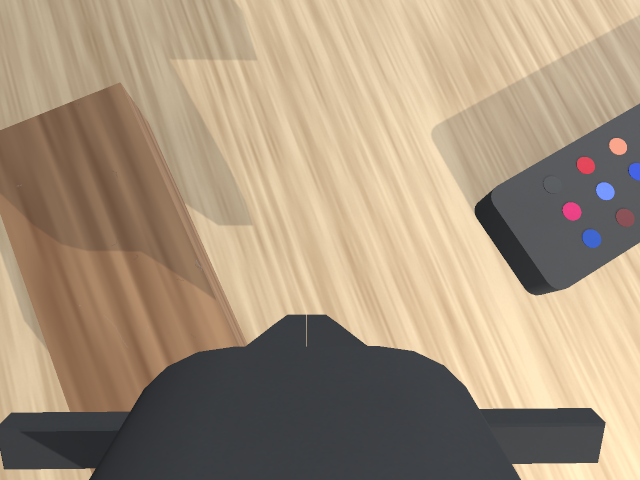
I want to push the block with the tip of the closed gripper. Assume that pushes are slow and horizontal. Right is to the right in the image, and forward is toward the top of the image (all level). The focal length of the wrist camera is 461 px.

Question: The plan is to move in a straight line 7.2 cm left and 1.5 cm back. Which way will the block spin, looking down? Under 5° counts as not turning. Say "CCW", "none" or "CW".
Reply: CW

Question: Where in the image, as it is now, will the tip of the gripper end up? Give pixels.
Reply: (81, 367)

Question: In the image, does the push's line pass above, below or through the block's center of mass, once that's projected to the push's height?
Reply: Below it
